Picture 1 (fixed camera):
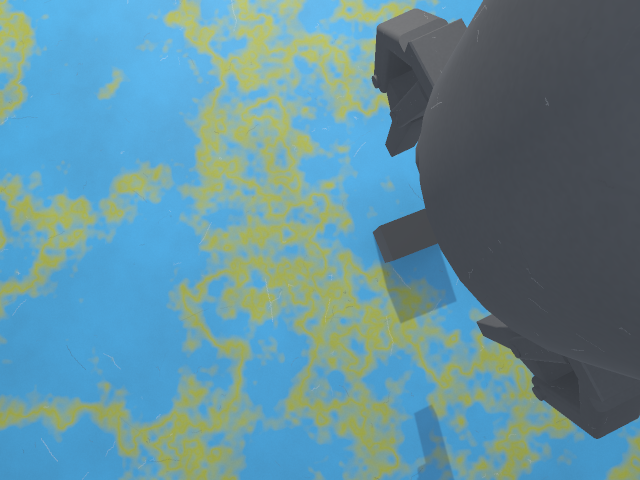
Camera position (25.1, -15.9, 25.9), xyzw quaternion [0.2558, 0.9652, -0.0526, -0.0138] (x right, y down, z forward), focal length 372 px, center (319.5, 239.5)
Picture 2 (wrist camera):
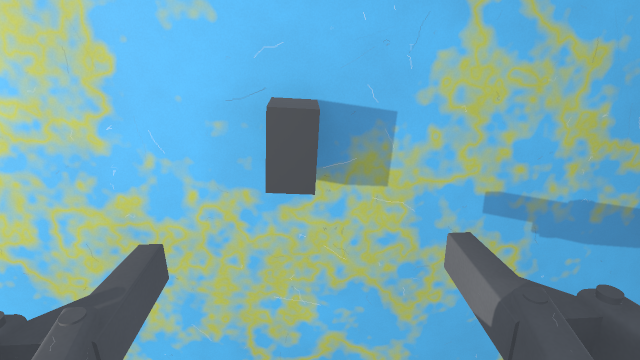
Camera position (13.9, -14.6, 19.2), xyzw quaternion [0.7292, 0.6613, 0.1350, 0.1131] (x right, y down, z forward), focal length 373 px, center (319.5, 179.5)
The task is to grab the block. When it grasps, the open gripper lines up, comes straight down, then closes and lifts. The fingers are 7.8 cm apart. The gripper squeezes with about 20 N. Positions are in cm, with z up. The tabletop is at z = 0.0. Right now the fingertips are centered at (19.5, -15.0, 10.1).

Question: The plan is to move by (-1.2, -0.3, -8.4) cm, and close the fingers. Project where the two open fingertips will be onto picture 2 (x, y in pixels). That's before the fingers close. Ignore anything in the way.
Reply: (214, 144) and (376, 140)

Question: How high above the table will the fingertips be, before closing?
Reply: 1.7 cm

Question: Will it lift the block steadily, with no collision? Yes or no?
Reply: Yes

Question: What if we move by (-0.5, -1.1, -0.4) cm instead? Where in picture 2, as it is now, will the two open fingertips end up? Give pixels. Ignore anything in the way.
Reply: (127, 243) and (403, 233)

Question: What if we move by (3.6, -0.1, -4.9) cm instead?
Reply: (220, 271) and (399, 264)

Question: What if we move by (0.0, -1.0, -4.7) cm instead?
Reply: (180, 198) and (377, 192)

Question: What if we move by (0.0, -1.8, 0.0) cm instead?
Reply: (100, 268) and (382, 257)

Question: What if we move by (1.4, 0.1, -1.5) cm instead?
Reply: (195, 273) and (432, 264)

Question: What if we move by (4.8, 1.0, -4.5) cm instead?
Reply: (250, 297) and (428, 290)

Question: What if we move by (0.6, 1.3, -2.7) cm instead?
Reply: (234, 230) and (453, 221)

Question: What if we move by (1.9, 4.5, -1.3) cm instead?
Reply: (331, 275) and (563, 265)
